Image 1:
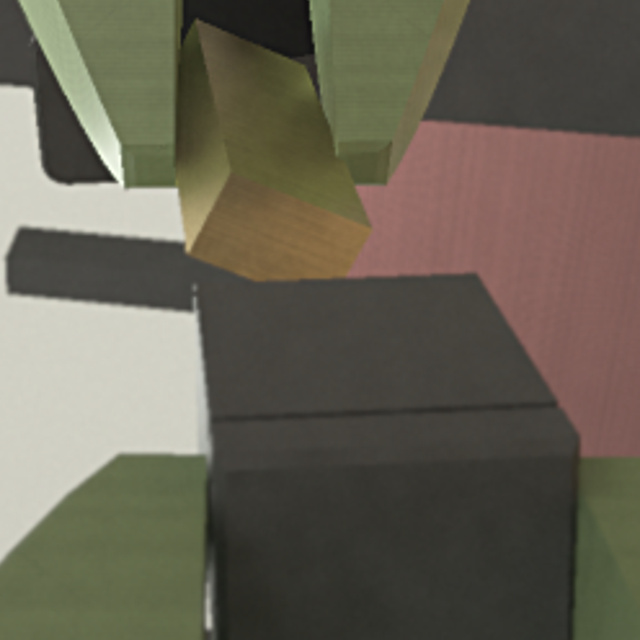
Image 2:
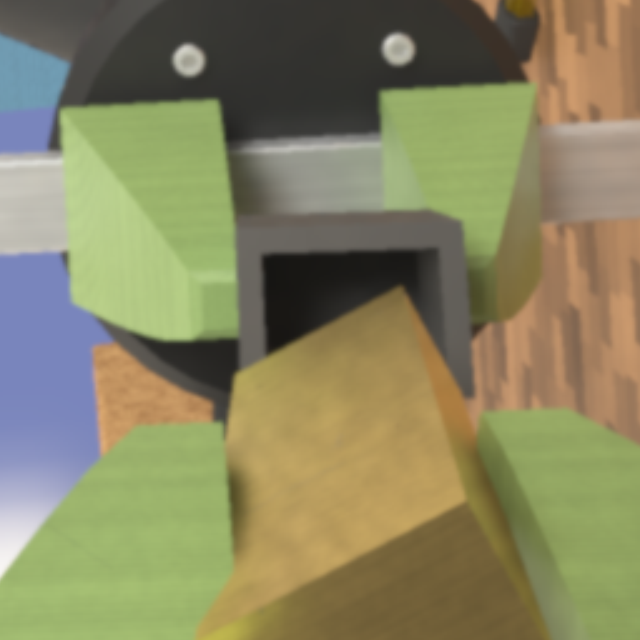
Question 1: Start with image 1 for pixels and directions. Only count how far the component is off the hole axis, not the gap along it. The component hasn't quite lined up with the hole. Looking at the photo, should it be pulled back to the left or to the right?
It should be pulled back to the right.
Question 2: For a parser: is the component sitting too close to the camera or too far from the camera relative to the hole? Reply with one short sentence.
It is too close to the camera.
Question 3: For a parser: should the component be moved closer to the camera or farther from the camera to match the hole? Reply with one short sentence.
It should be moved farther from the camera.
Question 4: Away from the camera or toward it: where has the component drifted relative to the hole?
Toward it
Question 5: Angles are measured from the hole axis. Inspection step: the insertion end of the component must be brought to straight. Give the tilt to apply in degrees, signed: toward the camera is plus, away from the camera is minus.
9°
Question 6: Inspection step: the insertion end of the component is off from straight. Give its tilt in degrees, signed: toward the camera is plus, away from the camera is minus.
-9°
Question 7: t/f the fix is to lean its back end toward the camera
false
